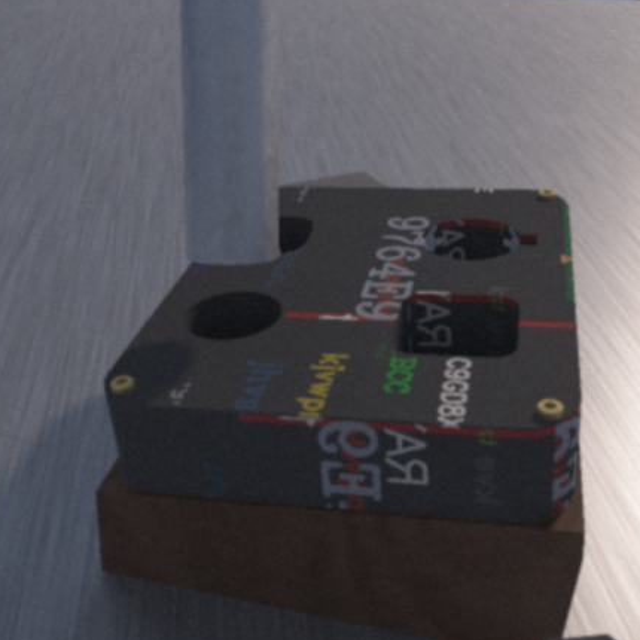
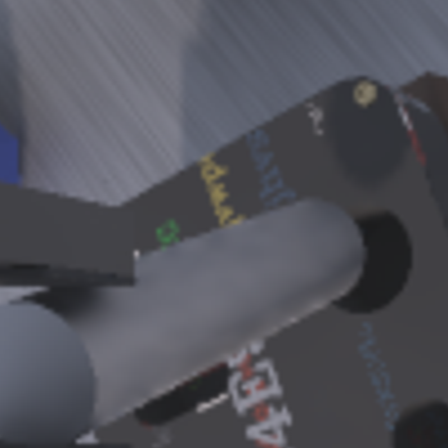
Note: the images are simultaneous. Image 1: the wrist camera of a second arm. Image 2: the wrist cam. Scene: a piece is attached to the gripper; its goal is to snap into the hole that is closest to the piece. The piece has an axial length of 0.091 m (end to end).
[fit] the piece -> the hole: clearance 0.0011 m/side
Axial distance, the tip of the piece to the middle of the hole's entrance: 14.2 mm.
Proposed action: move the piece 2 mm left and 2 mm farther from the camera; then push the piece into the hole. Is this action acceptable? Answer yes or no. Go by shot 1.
No. Swing the piece's rear end 7 deg left and 15 deg closer to the camera, pivoting on its tip. Then make that move, and slide it straight in.

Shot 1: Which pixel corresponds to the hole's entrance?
(232, 314)

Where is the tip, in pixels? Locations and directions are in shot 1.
(232, 256)

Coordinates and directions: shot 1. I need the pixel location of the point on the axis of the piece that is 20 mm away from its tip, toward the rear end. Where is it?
(231, 157)

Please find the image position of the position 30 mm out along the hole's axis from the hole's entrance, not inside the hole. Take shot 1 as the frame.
(214, 182)

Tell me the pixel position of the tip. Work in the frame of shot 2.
(315, 250)

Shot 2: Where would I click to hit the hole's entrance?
(362, 258)

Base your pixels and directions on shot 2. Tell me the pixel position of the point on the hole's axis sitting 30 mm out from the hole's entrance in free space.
(282, 241)

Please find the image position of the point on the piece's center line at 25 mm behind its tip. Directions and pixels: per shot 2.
(258, 276)

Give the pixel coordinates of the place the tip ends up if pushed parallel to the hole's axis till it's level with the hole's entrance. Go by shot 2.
(351, 258)

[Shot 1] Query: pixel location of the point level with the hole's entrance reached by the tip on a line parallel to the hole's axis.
(240, 317)

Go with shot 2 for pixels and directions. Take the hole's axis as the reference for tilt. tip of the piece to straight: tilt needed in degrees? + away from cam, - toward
-9°

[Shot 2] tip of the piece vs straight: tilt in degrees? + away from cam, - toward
+9°

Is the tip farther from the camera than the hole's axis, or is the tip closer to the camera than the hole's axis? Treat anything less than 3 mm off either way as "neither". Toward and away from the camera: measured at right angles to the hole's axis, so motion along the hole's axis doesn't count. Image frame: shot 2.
neither

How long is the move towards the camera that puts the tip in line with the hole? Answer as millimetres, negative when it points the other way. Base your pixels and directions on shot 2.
2
